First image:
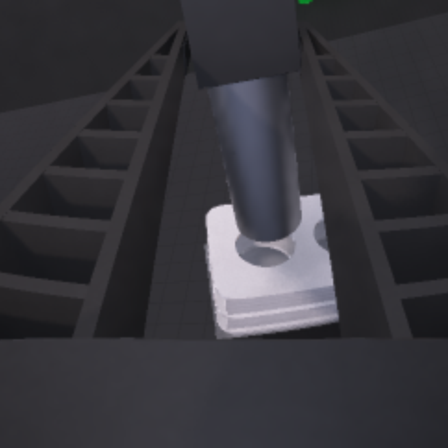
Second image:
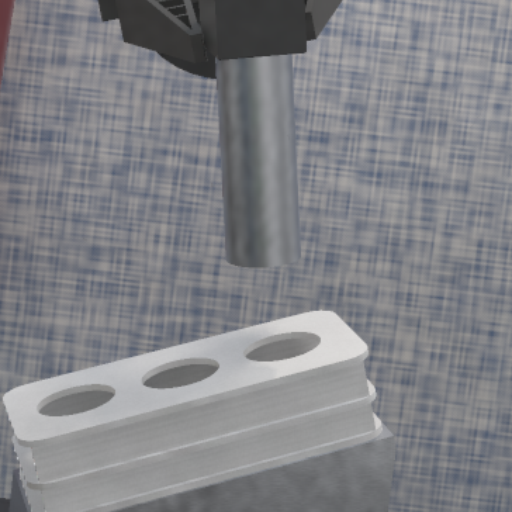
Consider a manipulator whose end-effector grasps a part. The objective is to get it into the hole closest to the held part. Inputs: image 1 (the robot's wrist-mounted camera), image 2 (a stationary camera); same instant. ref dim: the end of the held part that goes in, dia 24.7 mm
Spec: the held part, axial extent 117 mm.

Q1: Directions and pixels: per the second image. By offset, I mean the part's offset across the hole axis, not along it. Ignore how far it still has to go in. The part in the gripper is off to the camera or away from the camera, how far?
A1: Away from the camera, 10.5 mm.
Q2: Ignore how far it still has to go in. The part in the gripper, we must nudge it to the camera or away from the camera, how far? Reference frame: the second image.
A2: To the camera, 10.5 mm.
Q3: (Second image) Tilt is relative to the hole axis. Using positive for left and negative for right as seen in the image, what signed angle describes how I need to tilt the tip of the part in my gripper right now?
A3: -8°
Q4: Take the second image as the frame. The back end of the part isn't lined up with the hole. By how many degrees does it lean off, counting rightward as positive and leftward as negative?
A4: +8°
